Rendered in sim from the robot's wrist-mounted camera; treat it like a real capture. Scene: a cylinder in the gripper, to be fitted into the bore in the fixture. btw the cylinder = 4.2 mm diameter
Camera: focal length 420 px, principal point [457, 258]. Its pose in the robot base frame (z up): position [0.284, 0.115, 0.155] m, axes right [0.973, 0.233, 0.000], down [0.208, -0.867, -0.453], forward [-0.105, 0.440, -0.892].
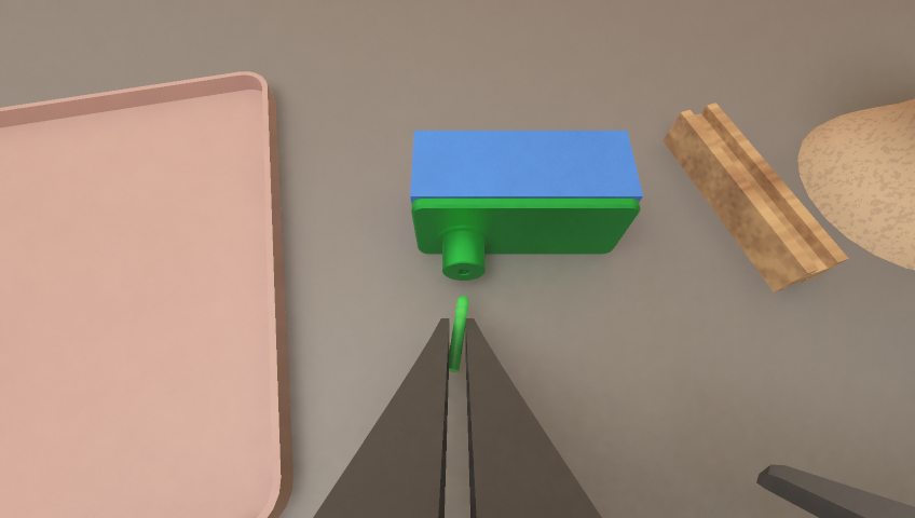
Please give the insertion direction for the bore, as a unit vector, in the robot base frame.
[-0.23, 0.97, 0.00]
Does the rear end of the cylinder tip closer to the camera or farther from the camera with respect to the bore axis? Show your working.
If it were straight, the cylinder would be seen about 68° from end-on
It's seen about 65° from end-on
Its rear end leans 68 - 65 = 3° closer to the camera, so its leading end points farther from the camera
Final answer: Closer
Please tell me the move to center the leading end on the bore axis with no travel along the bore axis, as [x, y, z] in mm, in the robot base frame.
[0.0, 0.0, 0.0]
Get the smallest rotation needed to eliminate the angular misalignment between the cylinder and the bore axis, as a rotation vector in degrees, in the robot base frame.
[3, 1, 8]
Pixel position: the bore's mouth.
[463, 272]
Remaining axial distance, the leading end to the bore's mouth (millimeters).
9.6 mm
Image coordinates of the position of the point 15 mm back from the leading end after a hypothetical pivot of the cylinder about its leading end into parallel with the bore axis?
[464, 337]
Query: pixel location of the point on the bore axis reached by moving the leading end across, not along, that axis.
[463, 296]
